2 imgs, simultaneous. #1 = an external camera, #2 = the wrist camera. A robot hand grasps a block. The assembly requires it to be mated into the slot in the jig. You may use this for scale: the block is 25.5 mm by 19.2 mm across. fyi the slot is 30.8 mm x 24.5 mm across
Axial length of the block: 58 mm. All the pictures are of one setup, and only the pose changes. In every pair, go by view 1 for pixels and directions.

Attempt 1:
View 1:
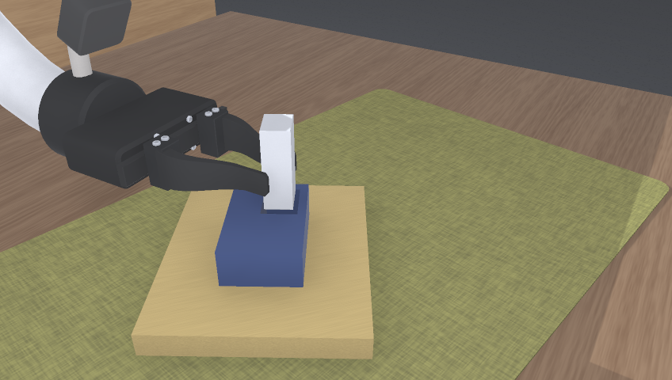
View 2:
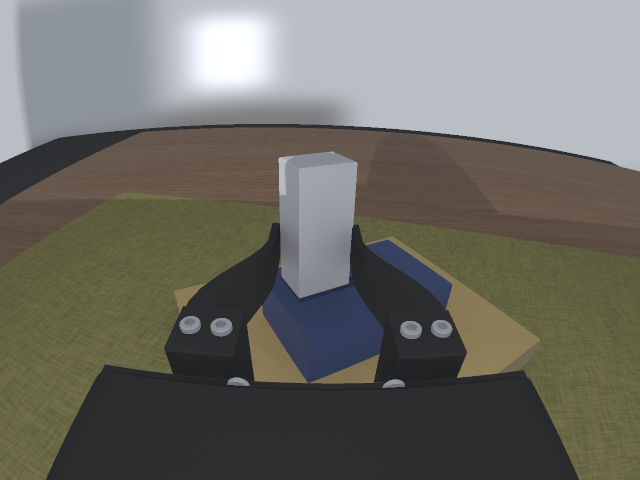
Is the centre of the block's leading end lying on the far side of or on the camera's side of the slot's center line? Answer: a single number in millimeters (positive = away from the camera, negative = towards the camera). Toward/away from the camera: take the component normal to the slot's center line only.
2.0

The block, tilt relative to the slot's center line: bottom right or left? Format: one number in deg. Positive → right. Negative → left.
0

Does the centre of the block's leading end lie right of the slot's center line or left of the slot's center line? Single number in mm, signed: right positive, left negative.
-0.3

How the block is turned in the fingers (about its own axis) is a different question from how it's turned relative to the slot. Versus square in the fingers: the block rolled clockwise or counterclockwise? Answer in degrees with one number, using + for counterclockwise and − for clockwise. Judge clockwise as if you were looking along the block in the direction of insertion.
28
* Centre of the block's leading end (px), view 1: (280, 199)
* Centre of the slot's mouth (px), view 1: (280, 201)
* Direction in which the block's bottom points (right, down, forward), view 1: [-0.01, 0.85, 0.53]

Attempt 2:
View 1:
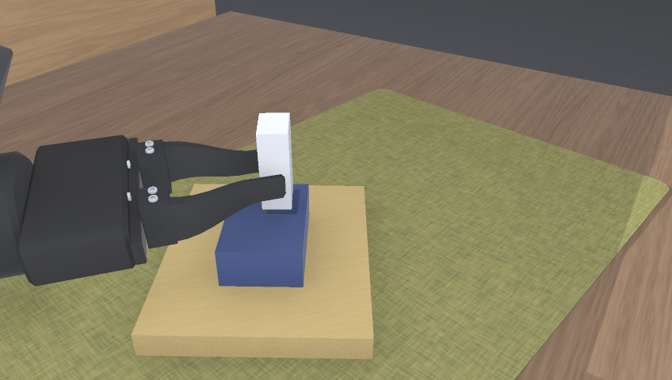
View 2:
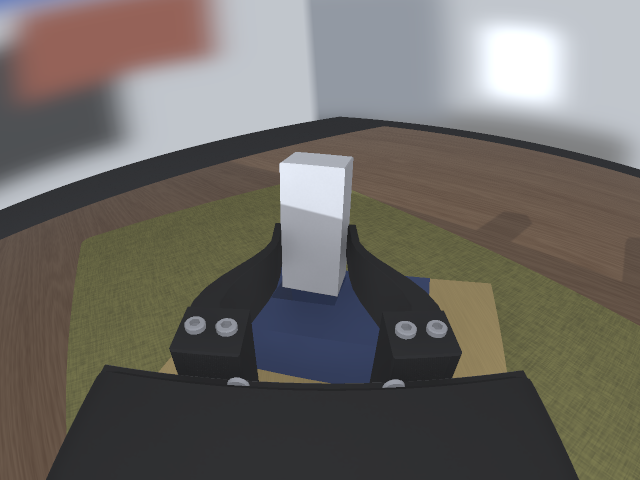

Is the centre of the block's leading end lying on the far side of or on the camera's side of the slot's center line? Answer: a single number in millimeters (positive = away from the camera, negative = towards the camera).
-3.2

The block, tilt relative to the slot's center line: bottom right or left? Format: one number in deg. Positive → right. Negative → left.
1

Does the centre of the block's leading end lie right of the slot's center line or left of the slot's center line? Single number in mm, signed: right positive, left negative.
-1.7

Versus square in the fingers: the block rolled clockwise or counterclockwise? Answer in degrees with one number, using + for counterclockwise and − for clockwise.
-15
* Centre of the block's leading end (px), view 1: (278, 197)
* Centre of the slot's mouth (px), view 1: (280, 201)
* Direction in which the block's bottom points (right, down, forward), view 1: [-0.01, 0.80, 0.60]

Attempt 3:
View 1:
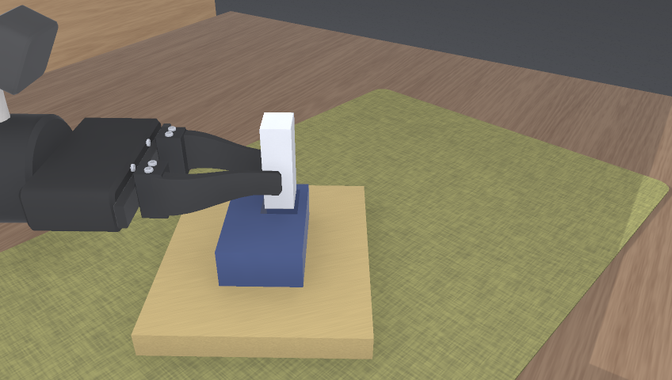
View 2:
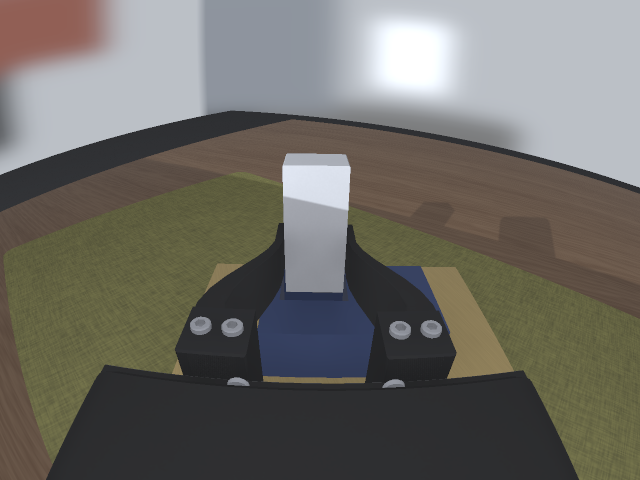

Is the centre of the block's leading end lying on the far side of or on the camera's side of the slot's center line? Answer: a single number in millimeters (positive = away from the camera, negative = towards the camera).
-0.2

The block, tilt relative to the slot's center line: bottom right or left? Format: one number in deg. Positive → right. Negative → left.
0

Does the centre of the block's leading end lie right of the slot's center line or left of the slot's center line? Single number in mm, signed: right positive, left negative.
0.2

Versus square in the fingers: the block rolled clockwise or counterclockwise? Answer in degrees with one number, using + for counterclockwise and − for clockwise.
0
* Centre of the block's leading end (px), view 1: (281, 198)
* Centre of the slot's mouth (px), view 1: (280, 201)
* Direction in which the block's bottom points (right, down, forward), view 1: [-0.01, 0.85, 0.52]
